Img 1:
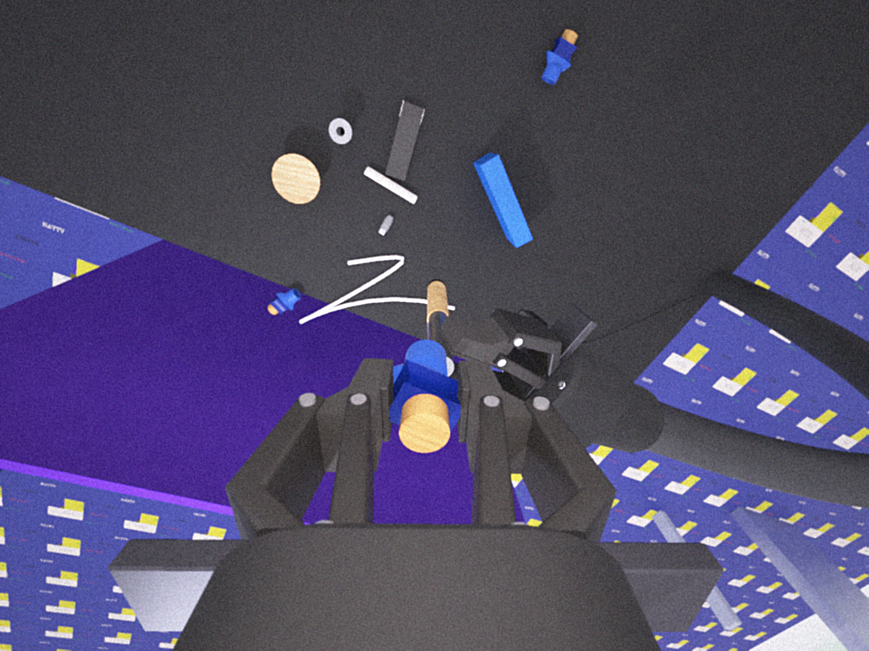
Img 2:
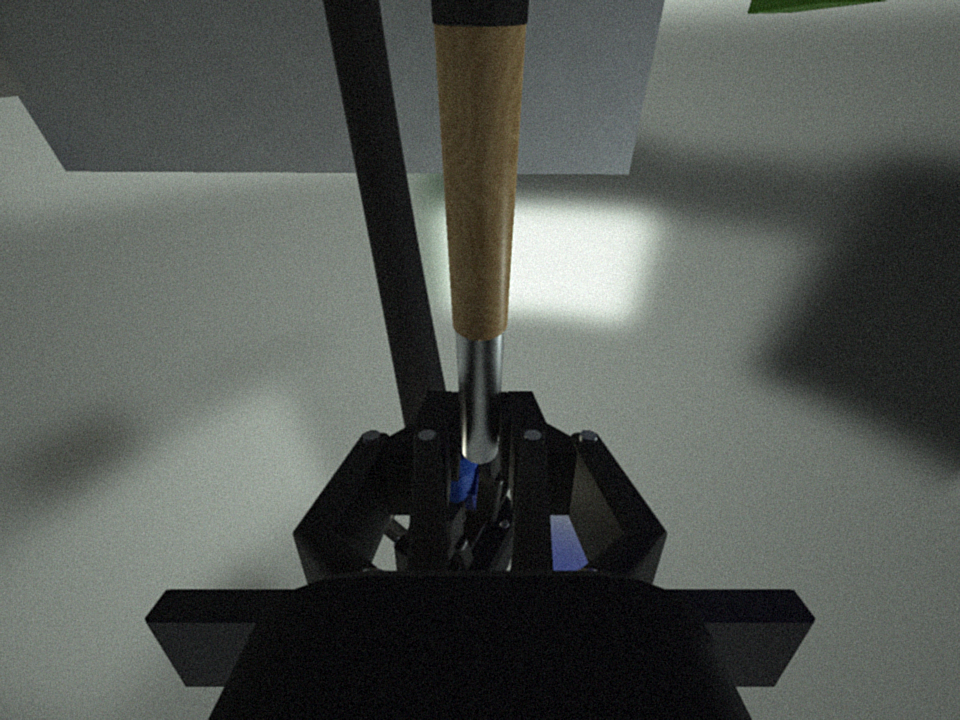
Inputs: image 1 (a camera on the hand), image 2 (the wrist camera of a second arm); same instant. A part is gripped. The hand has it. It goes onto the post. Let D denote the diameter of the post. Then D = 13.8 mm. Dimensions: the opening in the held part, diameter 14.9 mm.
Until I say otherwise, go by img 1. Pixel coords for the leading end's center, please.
[426, 357]
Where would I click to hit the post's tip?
[440, 367]
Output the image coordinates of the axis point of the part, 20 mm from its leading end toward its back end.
[425, 382]
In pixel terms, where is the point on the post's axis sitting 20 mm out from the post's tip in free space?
[441, 390]
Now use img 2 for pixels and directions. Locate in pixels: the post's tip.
[479, 447]
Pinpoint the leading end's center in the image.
[457, 441]
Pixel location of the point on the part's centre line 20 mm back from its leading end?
[459, 465]
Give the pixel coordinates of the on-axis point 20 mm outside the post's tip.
[479, 474]
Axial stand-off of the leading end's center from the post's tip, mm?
16.9 mm
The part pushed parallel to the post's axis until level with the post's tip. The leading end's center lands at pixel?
[456, 417]
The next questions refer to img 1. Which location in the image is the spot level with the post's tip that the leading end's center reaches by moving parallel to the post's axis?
[426, 340]
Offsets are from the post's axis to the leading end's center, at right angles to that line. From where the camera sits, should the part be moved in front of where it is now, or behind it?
behind
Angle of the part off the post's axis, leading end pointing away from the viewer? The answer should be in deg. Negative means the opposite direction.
0
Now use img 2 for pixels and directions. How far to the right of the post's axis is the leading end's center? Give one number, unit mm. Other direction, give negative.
-8.9
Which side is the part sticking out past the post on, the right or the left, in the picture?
left
